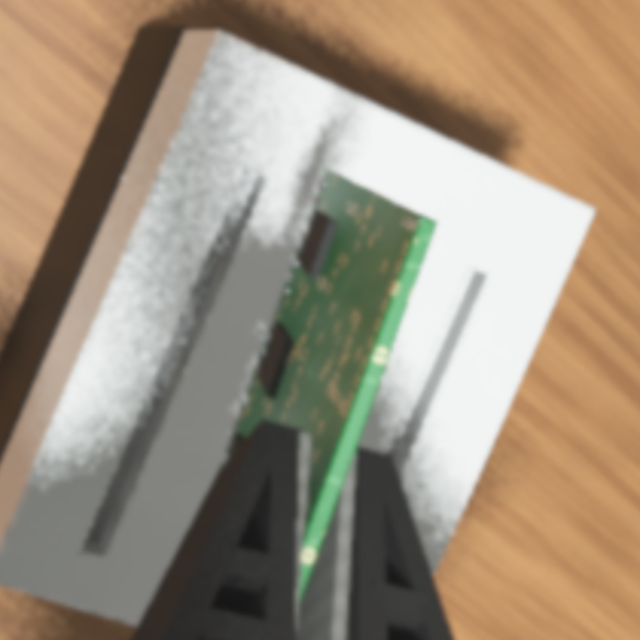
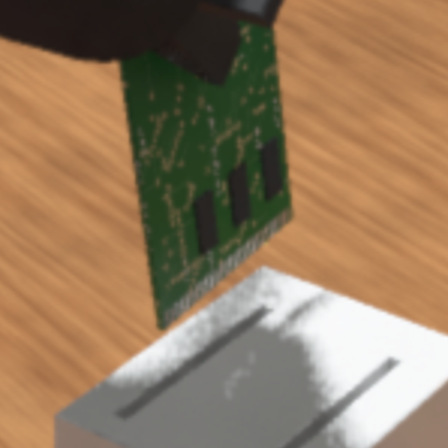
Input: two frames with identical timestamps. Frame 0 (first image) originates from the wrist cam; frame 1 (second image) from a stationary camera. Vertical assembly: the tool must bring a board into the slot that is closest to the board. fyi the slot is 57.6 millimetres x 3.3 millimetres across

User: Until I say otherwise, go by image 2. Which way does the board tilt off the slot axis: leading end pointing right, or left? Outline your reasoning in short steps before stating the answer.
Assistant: Leading end at [228, 272]
30 mm back along its center line: [213, 149]
If it were straight, that would be at [231, 152]
The difference has a component of 18.4 px left
At about 4.62 px/mm, that's 18.4 / 4.62 = 4.0 mm
Its back end leans asin(4.0 / 30) = 8° that way, so its leading end points right
Answer: right

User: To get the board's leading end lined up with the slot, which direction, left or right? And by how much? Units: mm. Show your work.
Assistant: Leading end at [228, 272], slot at [197, 358]
Gap along the axis ≈ 22.6 mm
Pushed straight in, it lands at [226, 357]
Its miss has a component of 28.8 px right
Scale that way ≈ 4.32 px/mm
Offset = 28.8 / 4.32 = 6.7 mm
Answer: left, 6.7 mm

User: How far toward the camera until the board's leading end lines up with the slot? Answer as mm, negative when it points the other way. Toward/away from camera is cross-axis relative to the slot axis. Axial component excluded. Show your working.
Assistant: Image 2: leading end at [228, 272], slot at [197, 358]
Image 1: leading end at [256, 381], slot at [174, 364]
Let g be the gap along the axis, d the offset away from image 2's camera, and s the offset to the right in image 2
s ≈ 6.7 mm
In image 2 it looks 19.4 mm out along the axis: 0.83 g + 0.55 d = 19.4
In image 1 it looks 8.0 mm out along the axis: 0.27 g - 0.87 d + 0.42 s = 8.0
Solving: g = 22.7 mm, d = 1.1 mm
Answer: 1.1

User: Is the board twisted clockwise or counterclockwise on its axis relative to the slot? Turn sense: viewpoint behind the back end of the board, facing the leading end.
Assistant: counterclockwise

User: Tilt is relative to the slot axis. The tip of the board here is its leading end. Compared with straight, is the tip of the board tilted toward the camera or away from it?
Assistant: The tip is tilted 3° toward the camera.
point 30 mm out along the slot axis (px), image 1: [218, 417]
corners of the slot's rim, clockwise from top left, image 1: [246, 168], [268, 177], [104, 558], [81, 551]
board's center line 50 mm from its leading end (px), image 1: [301, 492]
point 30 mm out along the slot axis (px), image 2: [199, 245]
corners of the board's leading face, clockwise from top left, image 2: [159, 329], [286, 219], [291, 220], [165, 330]
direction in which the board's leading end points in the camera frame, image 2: [0.12, 0.85, 0.51]
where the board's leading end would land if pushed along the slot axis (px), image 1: [220, 346]
